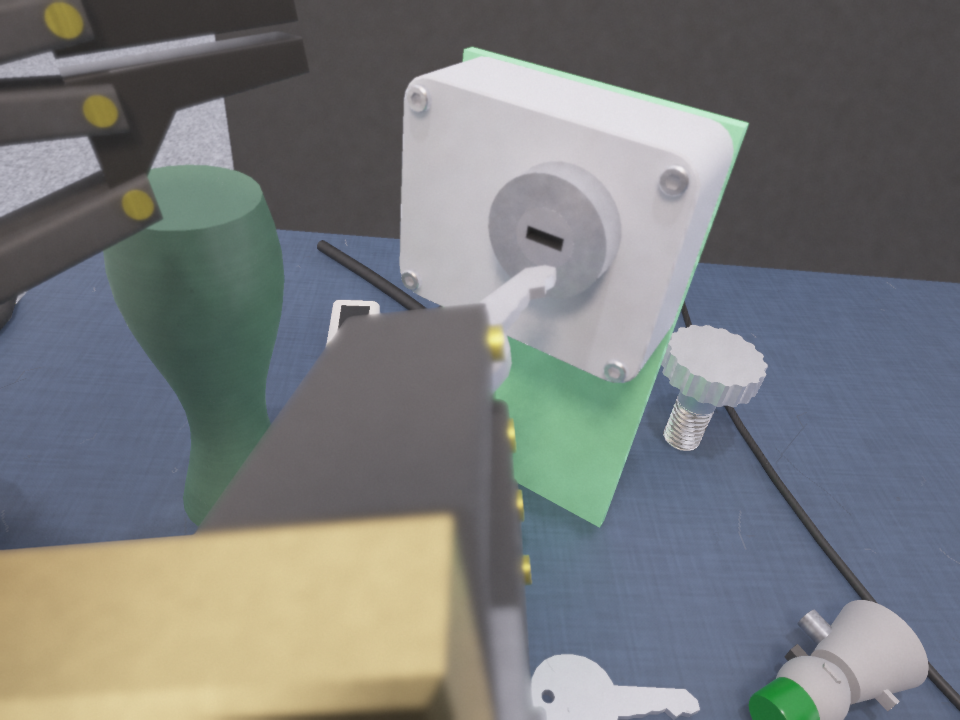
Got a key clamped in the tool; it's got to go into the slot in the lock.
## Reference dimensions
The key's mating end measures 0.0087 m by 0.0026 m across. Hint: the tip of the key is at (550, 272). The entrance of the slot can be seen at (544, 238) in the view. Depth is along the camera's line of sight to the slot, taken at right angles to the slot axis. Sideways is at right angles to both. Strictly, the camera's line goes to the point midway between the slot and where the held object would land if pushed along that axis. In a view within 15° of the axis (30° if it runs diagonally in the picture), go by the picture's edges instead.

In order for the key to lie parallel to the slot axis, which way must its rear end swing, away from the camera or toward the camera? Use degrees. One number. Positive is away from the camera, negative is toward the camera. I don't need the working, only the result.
-6
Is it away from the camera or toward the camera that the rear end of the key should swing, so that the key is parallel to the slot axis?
Toward
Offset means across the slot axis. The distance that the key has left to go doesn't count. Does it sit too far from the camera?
No.
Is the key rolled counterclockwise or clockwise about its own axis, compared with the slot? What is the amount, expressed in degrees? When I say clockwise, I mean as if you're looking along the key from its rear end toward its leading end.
13 degrees counterclockwise
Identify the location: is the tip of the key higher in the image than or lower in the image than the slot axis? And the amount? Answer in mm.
7 mm lower
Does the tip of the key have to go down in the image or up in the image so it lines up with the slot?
Up
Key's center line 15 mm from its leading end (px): (509, 304)
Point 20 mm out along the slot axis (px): (500, 273)
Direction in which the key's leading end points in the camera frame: [0.61, -0.51, 0.61]
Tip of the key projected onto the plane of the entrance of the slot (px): (574, 251)
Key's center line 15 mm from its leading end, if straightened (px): (516, 302)
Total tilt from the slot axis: 7 degrees
